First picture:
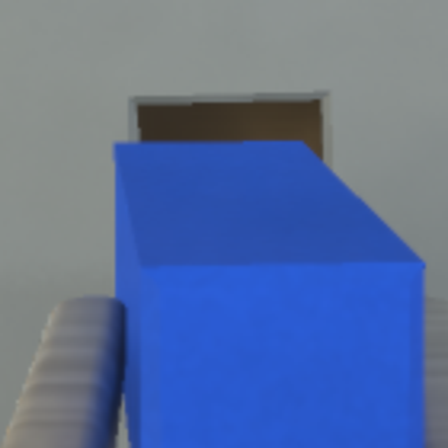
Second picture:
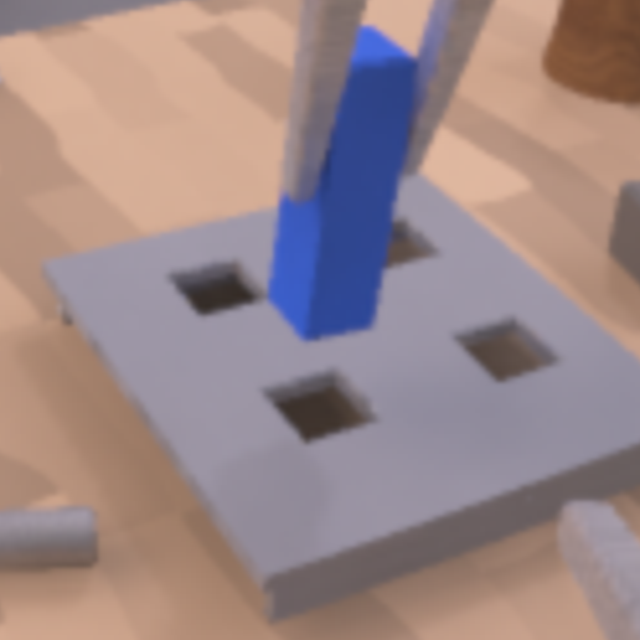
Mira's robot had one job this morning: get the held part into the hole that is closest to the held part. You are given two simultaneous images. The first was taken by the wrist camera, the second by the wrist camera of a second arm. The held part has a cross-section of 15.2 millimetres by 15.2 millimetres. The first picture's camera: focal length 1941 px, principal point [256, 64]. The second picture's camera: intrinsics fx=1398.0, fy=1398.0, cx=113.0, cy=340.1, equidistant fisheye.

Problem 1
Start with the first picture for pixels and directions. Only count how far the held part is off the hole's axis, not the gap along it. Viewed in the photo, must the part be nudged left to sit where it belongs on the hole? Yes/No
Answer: No
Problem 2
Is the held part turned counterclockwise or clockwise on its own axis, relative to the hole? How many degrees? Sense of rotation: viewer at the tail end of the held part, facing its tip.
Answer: clockwise, 1 degree
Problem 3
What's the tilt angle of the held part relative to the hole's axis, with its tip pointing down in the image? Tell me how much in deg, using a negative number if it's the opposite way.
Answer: 0
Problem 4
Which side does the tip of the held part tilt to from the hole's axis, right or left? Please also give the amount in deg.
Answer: left, 4 degrees
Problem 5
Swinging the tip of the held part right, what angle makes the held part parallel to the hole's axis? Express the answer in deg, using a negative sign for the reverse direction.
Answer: 4
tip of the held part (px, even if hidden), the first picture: [207, 232]
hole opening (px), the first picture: [231, 195]
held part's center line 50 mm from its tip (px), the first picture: [271, 378]
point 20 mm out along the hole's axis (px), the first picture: [236, 229]
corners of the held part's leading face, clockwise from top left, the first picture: [126, 153], [287, 151], [287, 310], [127, 313]
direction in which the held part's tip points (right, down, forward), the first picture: [-0.10, -0.08, 0.99]
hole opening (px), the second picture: [322, 403]
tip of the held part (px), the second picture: [319, 317]
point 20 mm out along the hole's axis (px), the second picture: [329, 323]
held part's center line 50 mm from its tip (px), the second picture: [354, 79]
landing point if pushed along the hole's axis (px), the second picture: [311, 406]
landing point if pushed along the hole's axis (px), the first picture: [205, 194]
